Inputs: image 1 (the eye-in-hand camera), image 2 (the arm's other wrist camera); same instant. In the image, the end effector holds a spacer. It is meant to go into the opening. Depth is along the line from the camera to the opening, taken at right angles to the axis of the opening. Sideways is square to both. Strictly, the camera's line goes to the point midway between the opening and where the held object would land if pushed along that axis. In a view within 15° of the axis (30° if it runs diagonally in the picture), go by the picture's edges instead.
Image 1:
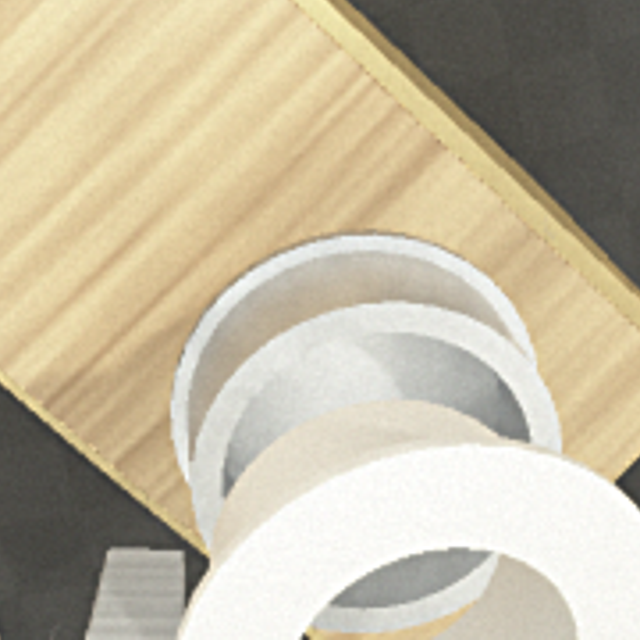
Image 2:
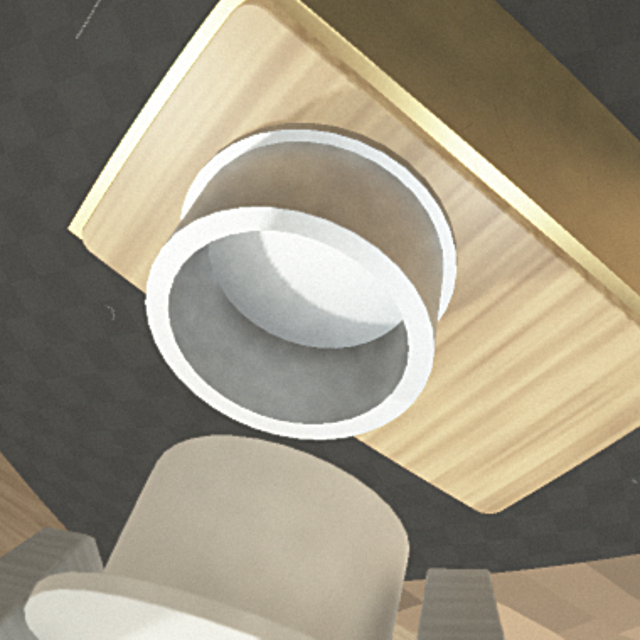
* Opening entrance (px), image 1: (379, 475)
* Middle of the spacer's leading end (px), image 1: (376, 549)
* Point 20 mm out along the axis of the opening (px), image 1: (405, 554)
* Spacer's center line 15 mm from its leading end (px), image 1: (410, 623)
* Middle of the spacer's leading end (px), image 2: (277, 525)
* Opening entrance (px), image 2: (284, 337)
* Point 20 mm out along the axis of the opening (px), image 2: (249, 437)
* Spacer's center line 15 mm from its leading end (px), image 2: (242, 629)
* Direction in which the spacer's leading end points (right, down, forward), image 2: [0.09, -0.54, 0.84]
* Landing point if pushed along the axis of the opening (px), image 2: (320, 368)
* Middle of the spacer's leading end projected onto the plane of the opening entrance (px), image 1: (341, 433)
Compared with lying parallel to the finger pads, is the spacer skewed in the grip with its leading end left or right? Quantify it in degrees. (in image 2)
Right, 5°
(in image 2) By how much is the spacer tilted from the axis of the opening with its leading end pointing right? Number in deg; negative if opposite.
3
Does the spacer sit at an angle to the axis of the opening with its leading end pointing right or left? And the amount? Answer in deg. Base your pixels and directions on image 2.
Right, 3°
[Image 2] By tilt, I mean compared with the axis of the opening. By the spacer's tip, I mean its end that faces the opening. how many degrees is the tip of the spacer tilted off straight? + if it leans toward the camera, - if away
+2°
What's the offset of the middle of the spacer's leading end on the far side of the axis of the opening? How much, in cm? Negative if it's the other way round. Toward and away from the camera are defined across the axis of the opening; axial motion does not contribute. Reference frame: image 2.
0.36
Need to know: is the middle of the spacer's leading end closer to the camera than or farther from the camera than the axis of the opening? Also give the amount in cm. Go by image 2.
Farther, 0.36 cm
